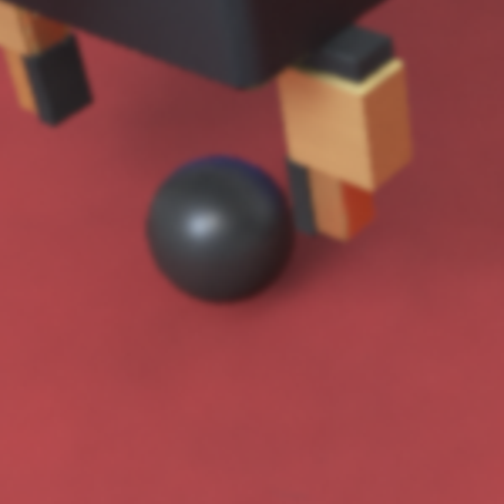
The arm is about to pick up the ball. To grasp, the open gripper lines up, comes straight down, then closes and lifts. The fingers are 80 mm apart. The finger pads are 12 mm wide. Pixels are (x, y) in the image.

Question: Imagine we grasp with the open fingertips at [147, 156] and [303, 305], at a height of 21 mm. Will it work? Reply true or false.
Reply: true
